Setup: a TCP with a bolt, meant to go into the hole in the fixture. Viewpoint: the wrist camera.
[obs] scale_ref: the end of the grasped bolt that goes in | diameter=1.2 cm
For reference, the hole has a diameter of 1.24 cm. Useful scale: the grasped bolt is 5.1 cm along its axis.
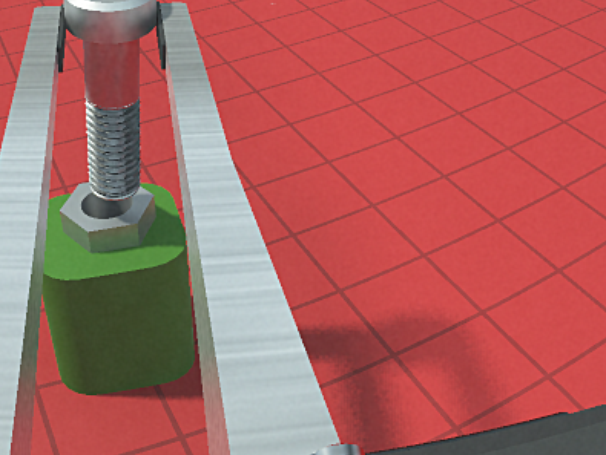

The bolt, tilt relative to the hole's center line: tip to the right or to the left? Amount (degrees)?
Left, 5°
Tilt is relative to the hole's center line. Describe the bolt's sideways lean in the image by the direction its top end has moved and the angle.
Right, 5°
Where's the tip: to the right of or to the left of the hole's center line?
Right
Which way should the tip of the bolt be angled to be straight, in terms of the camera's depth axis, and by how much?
Toward the camera, 4°
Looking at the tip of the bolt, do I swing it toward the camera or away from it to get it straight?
Toward
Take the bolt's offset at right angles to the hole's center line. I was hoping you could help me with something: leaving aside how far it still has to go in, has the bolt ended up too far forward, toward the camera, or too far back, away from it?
forward
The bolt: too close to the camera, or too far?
Too close
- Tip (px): (114, 185)
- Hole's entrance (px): (106, 203)
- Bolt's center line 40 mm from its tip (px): (111, 34)
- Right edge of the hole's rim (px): (132, 199)
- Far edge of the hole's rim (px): (105, 188)
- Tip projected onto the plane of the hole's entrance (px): (117, 208)
